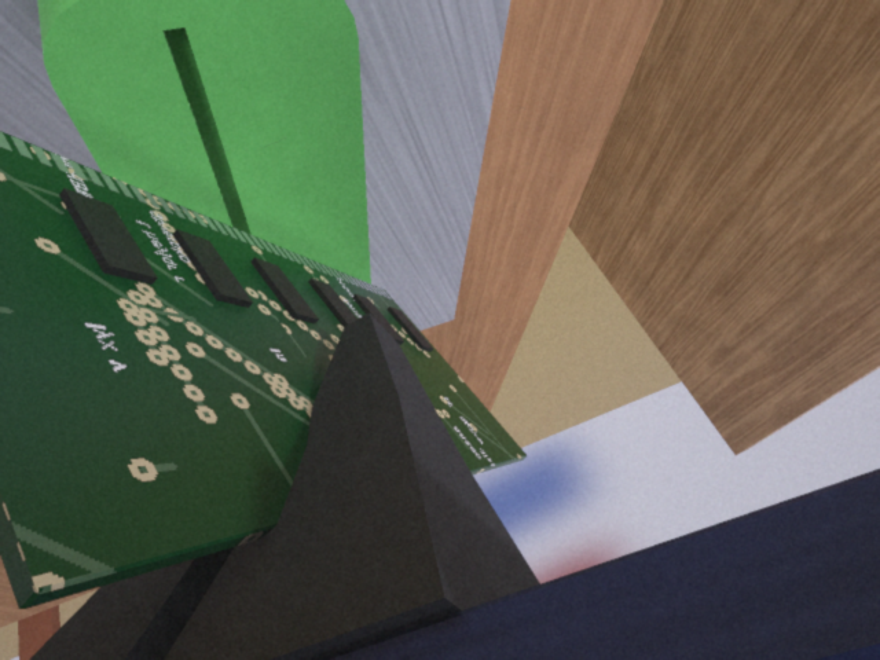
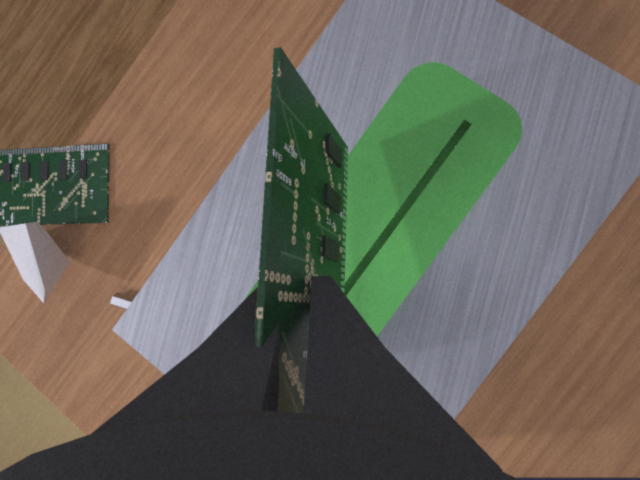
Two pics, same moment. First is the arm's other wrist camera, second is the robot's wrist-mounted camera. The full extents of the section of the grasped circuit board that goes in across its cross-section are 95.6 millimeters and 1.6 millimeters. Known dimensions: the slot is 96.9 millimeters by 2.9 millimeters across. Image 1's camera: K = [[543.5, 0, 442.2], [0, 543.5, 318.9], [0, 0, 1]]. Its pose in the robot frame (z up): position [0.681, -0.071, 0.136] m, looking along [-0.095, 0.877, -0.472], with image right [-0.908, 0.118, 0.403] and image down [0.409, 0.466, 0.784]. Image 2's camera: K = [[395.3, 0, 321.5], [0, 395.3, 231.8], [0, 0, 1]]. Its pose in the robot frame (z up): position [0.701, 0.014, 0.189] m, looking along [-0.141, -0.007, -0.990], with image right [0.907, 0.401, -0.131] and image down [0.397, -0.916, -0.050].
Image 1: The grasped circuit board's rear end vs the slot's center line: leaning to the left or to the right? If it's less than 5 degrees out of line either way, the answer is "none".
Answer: Right
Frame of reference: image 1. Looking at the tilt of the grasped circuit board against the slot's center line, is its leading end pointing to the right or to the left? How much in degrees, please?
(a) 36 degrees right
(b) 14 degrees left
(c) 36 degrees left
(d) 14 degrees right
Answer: b
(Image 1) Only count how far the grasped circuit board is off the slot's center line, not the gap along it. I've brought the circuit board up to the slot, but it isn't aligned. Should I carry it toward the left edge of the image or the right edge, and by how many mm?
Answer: The right edge, 0.6 mm
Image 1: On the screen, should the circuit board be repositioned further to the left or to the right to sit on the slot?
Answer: It should be repositioned further to the right.
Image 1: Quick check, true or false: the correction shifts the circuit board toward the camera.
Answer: False
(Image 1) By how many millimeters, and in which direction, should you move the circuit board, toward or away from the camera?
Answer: 20.9 mm away from the camera
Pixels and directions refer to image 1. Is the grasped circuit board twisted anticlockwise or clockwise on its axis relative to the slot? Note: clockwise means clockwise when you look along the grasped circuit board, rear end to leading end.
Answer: Anticlockwise
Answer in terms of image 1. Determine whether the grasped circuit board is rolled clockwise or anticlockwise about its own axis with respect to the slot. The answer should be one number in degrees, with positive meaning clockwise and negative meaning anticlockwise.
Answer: -36
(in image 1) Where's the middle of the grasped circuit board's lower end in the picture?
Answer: (239, 234)
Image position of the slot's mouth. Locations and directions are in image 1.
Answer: (250, 256)
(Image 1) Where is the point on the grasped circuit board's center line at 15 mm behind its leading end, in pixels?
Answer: (284, 294)
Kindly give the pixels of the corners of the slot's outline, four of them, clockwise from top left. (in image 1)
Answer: (165, 39), (187, 36), (291, 361), (281, 364)
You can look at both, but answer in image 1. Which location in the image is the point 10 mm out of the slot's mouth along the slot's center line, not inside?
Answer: (262, 292)
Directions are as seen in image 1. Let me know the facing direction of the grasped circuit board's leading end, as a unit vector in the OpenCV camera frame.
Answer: [-0.61, -0.69, 0.39]
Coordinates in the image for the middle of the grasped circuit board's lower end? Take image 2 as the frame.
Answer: (341, 296)
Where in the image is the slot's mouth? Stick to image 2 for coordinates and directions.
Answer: (381, 240)
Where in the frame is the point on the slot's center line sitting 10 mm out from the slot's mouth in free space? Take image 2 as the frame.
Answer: (381, 239)
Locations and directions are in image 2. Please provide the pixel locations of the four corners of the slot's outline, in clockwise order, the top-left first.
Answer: (462, 122), (469, 127), (301, 356), (294, 351)
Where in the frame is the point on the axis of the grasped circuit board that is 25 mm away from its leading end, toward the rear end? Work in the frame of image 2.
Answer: (313, 291)
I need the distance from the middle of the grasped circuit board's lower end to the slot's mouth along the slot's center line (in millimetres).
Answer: 13.1
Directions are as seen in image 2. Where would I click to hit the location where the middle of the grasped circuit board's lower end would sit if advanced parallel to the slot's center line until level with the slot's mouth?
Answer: (345, 291)
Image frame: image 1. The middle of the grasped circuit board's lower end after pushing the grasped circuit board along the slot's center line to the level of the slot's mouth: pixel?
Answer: (223, 182)
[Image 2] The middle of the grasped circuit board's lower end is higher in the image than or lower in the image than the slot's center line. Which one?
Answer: Lower
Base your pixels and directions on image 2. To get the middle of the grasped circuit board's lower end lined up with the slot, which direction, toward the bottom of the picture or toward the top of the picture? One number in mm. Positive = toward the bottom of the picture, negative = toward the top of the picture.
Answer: -17.1
